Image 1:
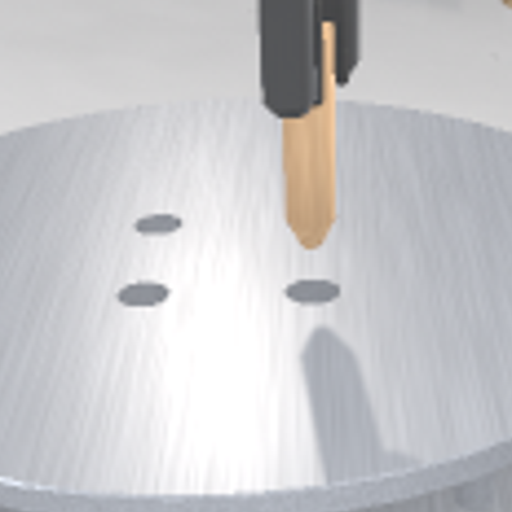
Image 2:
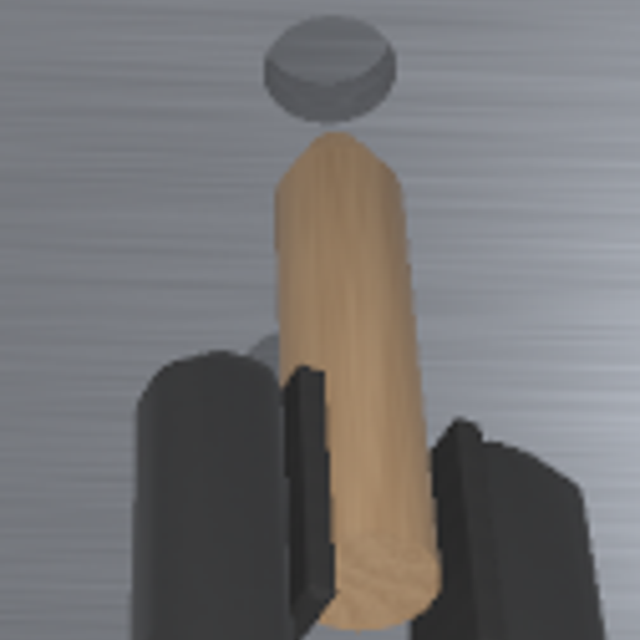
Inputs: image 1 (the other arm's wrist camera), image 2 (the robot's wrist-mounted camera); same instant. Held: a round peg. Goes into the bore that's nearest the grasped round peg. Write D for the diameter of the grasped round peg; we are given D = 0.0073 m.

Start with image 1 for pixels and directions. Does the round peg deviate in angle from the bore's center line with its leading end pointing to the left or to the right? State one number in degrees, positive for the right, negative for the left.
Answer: 0
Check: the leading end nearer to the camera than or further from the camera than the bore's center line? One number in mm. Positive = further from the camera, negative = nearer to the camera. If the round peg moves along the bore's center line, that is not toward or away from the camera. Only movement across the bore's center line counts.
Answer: 0.0
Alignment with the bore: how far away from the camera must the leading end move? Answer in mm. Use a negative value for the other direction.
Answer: 0.0
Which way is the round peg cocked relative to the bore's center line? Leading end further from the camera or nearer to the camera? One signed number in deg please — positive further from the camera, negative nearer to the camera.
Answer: 0
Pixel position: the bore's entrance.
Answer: [312, 291]
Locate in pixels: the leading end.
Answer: [311, 244]
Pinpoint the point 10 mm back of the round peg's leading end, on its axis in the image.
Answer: [309, 181]
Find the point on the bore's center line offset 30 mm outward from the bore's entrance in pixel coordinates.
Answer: [307, 100]
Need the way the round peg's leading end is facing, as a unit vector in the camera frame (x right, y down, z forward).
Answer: [0.09, 0.90, 0.43]
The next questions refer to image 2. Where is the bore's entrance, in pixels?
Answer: [329, 70]
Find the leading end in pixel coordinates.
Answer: [335, 151]
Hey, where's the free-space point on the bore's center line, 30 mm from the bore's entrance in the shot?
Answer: [353, 426]
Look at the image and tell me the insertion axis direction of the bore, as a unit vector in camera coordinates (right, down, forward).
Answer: [0.01, -0.69, 0.73]
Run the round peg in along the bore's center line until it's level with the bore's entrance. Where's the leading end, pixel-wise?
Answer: [329, 70]
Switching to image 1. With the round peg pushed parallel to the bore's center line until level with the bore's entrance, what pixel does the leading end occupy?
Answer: [312, 291]
